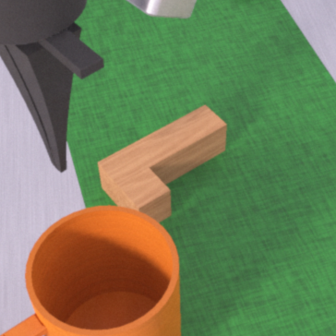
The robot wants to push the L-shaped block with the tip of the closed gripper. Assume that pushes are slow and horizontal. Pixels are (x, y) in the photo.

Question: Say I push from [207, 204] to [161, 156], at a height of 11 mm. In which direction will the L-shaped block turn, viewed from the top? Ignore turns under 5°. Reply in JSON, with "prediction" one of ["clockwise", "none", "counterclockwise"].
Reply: {"prediction": "counterclockwise"}
